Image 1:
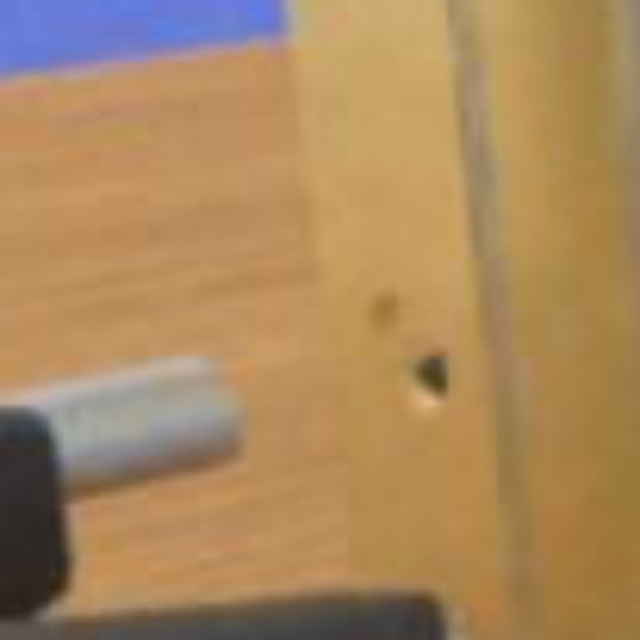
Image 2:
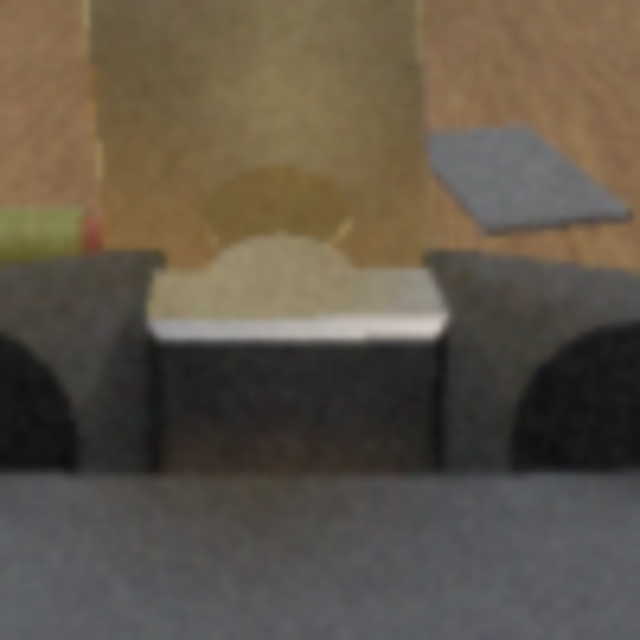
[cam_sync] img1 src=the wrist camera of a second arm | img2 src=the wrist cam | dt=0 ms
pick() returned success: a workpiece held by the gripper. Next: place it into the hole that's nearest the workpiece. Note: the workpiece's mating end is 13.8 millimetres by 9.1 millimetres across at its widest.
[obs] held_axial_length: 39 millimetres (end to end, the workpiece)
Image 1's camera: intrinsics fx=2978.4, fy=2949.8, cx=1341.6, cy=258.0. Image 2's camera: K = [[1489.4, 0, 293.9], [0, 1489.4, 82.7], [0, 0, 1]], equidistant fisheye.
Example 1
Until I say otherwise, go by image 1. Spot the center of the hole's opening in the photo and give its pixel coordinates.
(407, 350)

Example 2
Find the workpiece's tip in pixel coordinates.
(206, 411)

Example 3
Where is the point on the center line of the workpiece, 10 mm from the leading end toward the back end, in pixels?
(89, 437)

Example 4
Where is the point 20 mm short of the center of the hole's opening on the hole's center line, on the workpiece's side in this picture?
(186, 404)

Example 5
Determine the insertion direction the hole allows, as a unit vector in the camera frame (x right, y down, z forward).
[0.74, -0.21, 0.64]

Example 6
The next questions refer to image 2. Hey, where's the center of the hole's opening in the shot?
(276, 215)

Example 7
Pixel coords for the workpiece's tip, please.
(280, 283)

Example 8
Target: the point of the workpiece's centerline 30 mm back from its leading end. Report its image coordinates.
(292, 409)

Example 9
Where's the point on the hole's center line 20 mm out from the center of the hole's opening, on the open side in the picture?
(273, 280)

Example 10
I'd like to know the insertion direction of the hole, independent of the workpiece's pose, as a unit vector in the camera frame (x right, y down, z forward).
[0.00, -0.20, 0.98]

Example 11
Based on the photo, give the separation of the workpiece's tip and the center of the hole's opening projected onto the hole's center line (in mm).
19 mm

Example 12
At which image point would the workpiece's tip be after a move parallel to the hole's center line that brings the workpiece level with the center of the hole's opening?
(282, 223)

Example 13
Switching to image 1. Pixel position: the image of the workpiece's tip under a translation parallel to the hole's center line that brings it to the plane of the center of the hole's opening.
(411, 360)

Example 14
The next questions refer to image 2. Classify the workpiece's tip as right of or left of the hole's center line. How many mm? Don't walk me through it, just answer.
Right, 1 mm

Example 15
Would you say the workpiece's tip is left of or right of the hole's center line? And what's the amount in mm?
Right, 1 mm

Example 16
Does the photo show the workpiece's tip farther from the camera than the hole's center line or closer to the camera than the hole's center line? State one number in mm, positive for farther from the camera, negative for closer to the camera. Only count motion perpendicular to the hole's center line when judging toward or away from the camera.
1

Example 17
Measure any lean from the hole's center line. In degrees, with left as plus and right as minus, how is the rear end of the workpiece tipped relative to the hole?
-2°

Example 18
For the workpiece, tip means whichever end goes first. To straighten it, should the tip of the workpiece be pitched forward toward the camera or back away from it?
The tip should be pitched forward toward the camera.

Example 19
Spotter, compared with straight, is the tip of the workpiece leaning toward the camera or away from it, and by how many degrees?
Away from the camera, 2°

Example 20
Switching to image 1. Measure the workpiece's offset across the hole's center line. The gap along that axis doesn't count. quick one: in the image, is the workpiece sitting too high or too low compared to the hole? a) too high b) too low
b

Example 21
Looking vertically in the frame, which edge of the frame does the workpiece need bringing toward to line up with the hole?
The top edge
